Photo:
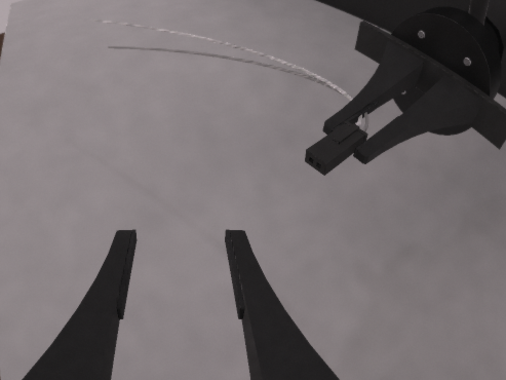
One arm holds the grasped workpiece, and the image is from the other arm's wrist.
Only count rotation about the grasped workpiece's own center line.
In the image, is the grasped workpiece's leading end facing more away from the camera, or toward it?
Toward
